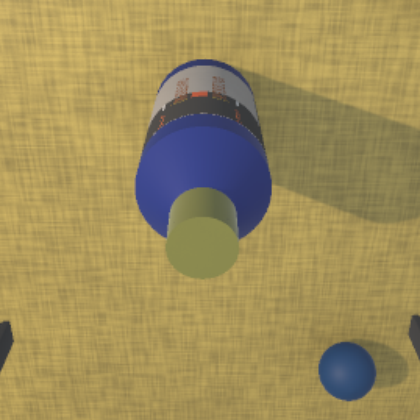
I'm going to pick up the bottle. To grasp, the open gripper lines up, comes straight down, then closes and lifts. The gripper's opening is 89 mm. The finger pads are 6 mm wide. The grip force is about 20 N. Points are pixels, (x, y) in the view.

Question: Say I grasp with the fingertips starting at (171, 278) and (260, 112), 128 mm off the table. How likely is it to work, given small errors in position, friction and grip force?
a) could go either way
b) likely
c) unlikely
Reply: b
